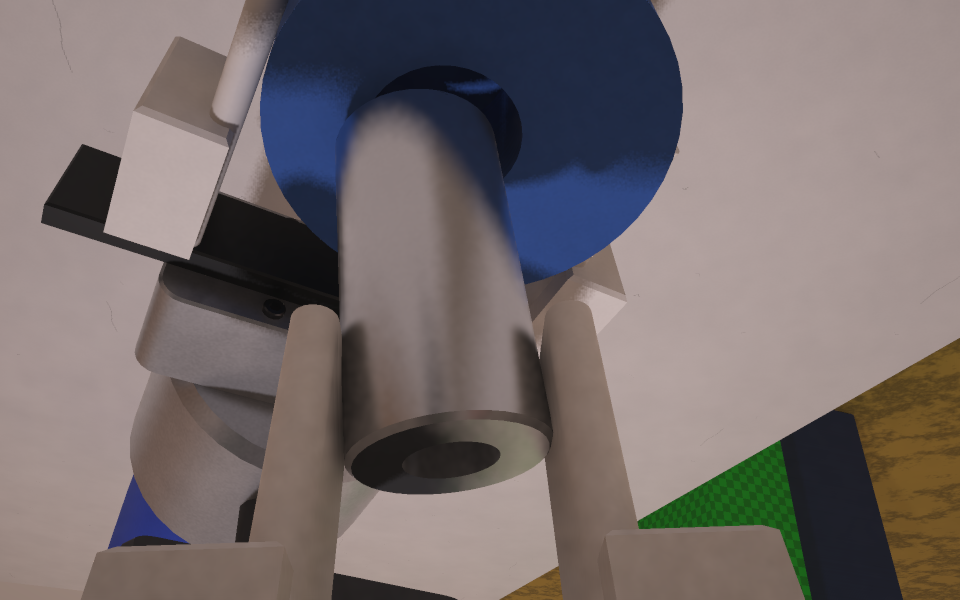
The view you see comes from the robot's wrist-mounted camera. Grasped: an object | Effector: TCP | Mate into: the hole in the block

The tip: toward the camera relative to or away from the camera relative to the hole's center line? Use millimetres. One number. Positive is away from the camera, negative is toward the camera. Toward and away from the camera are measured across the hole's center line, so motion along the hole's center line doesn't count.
-0.2
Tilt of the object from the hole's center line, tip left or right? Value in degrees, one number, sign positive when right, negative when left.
-5
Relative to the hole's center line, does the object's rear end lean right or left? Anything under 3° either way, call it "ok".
right
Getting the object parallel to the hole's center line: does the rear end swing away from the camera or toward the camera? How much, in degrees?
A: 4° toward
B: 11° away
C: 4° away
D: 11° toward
D
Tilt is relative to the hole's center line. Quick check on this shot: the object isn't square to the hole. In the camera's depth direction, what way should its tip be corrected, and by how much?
Away from the camera, 11°
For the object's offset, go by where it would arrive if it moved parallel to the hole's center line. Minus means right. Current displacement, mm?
4.5 mm
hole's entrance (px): x=443, y=139
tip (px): x=416, y=152
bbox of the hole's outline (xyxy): [363, 65, 521, 202]
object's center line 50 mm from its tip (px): x=448, y=435
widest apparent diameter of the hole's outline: 158 px
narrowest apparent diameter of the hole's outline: 136 px
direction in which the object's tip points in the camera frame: [-0.13, -0.83, 0.54]
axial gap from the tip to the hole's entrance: 4.4 mm
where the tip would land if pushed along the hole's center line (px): x=416, y=137
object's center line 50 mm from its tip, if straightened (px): x=410, y=396
